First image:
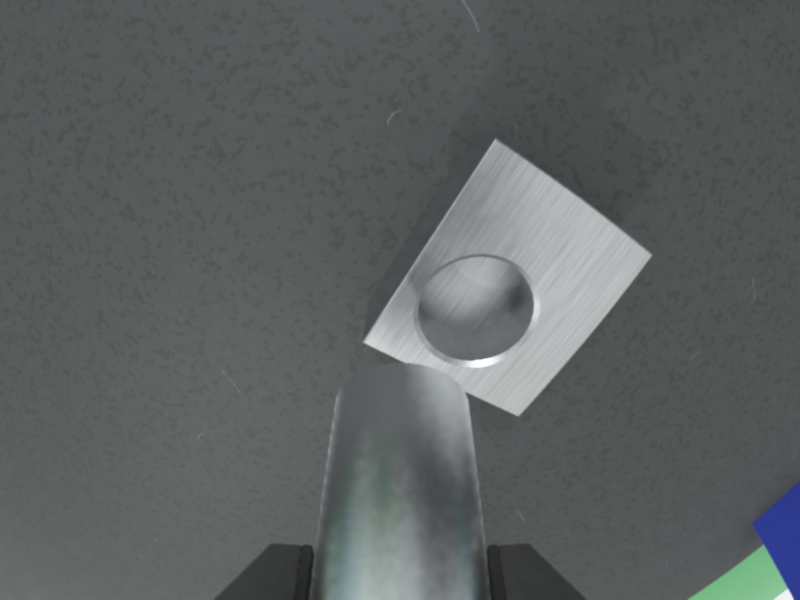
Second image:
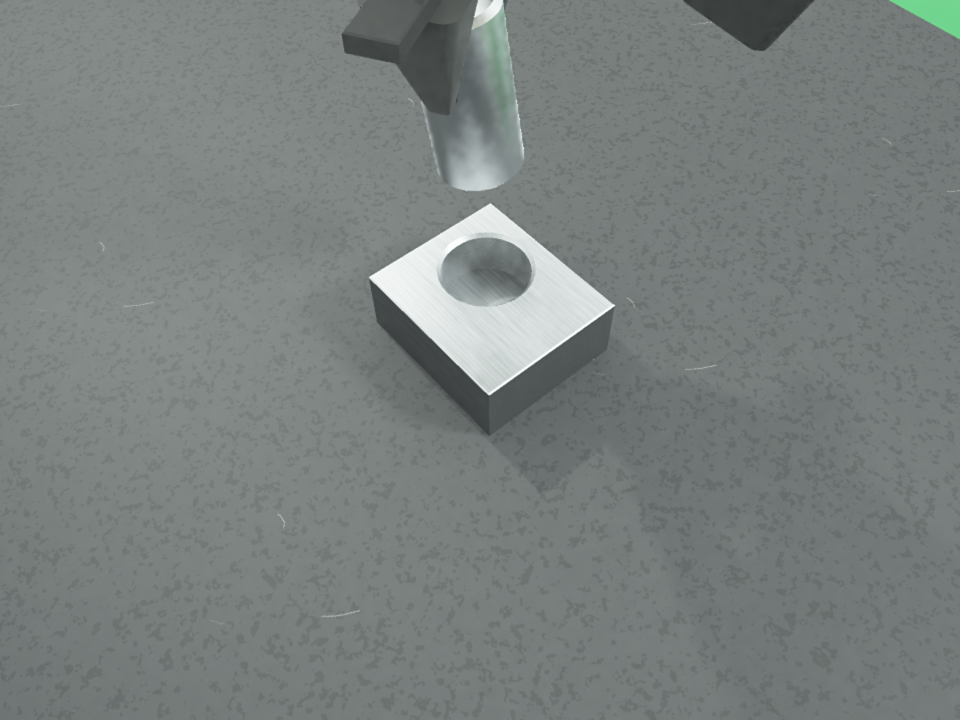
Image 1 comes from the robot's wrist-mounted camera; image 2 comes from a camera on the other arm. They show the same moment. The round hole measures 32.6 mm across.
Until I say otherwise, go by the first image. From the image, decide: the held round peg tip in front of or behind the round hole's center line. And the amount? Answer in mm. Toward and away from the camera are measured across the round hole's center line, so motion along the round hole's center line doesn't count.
5.0 mm behind
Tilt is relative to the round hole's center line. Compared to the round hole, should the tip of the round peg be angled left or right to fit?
Left.
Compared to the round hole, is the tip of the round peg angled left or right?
Right.
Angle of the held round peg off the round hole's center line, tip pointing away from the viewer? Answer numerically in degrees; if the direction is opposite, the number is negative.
-8
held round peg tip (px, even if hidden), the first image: (401, 404)
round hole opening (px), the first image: (477, 314)
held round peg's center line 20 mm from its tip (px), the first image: (401, 477)
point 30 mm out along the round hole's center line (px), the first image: (497, 379)
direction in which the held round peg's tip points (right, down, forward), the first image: [0.01, -0.57, 0.82]
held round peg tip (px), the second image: (481, 165)
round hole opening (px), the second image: (486, 268)
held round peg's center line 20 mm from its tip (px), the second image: (472, 117)
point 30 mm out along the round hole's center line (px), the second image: (485, 206)
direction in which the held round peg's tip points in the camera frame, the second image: [0.15, 0.62, 0.77]
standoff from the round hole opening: 27.6 mm
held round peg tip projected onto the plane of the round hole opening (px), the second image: (482, 222)
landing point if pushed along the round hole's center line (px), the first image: (401, 341)
